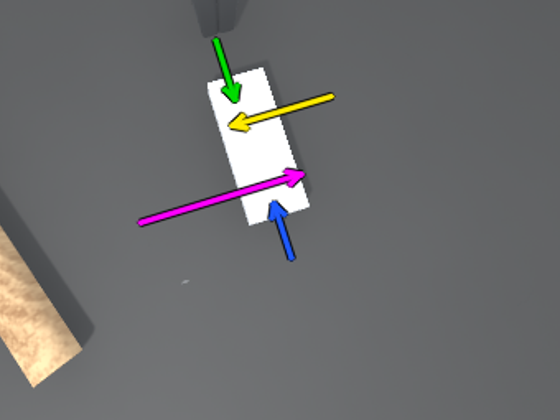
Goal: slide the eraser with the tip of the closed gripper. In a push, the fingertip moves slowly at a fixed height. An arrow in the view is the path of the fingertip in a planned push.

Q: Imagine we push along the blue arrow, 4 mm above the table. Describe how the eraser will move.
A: It slides along with almost no turn.
